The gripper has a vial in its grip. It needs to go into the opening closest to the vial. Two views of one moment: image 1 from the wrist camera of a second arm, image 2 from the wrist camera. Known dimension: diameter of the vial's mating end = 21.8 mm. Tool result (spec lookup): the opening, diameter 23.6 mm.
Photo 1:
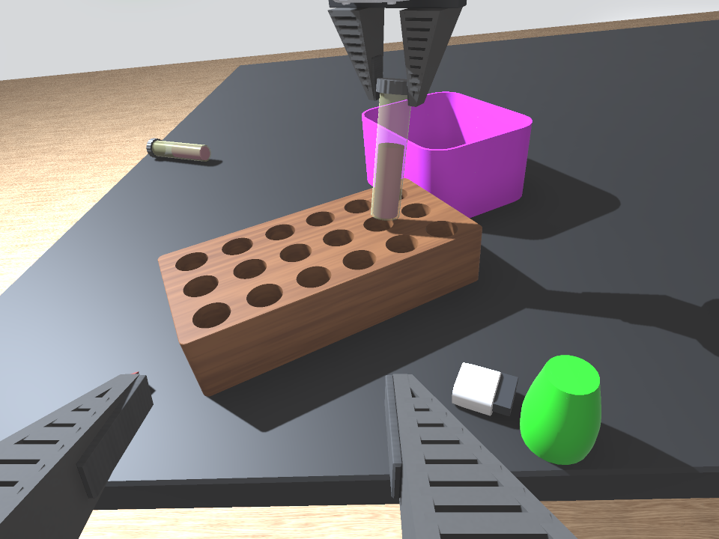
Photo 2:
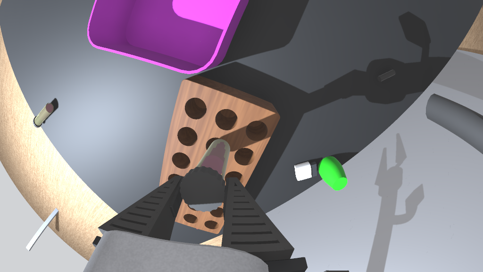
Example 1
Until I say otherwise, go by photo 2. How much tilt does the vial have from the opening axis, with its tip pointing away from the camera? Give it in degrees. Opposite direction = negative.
13
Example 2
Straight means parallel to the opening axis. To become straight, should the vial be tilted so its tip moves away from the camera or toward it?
It should be tilted so its tip moves toward the camera.
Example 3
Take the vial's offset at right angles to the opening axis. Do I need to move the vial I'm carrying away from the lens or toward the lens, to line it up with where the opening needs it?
I need to move it away from the lens.
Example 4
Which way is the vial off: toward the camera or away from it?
Toward the camera, 3.3 mm.
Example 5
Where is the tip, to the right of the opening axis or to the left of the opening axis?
Right
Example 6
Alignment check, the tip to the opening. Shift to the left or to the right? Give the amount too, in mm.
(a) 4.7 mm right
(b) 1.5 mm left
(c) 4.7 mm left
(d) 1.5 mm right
c
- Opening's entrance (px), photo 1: (378, 223)
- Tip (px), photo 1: (385, 216)
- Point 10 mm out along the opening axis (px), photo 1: (377, 212)
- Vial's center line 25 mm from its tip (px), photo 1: (387, 184)
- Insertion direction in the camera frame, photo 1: [0.09, 0.80, 0.59]
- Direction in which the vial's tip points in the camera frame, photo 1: [-0.06, 0.89, 0.45]
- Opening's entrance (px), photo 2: (216, 147)
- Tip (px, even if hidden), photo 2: (220, 148)
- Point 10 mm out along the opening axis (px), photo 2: (214, 151)
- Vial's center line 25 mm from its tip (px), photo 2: (217, 155)
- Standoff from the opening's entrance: 7.3 mm
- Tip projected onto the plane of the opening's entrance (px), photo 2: (220, 145)
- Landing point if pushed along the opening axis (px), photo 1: (385, 224)
